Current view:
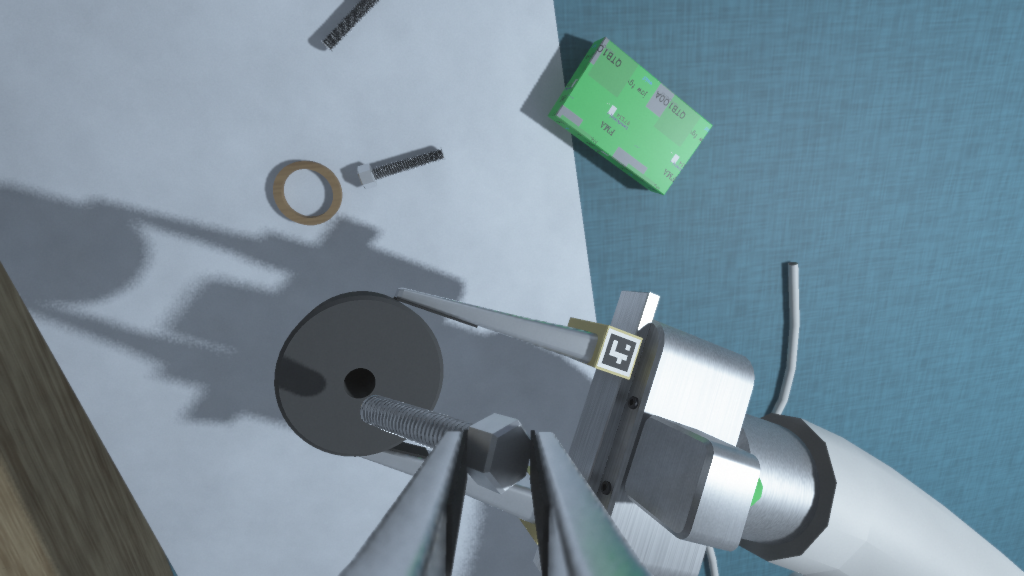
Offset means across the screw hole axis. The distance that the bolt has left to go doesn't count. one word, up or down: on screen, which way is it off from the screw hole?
down
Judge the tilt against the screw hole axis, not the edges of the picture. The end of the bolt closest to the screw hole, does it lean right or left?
It leans left.
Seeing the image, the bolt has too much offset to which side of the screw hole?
The right
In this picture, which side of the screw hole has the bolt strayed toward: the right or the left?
It has strayed toward the right.
